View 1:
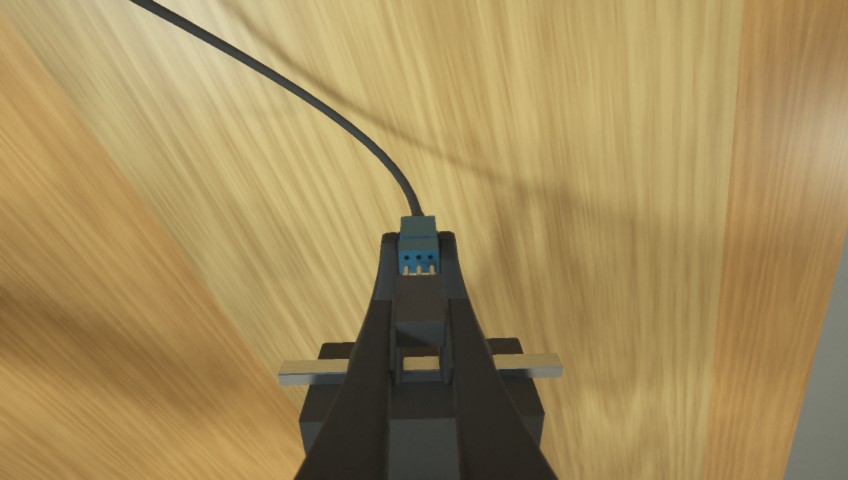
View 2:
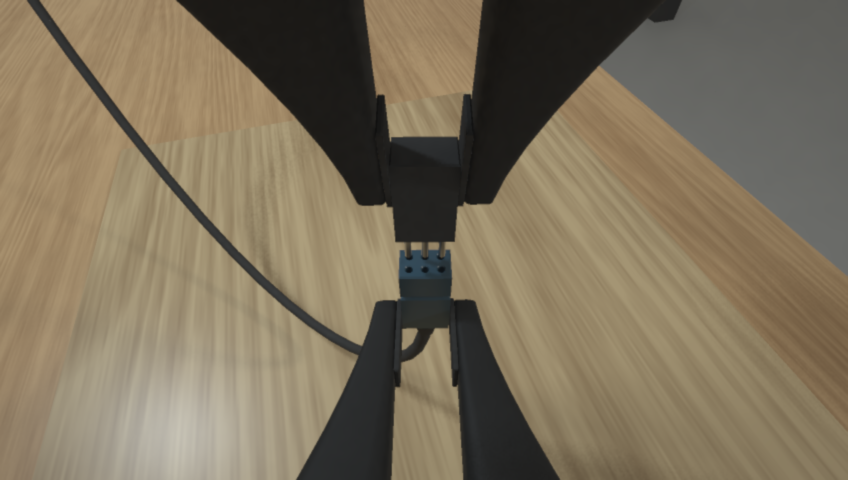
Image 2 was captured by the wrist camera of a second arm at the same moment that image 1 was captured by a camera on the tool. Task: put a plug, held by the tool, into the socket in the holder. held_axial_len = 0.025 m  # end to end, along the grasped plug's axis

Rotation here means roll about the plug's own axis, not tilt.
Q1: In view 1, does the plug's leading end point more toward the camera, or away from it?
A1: Away
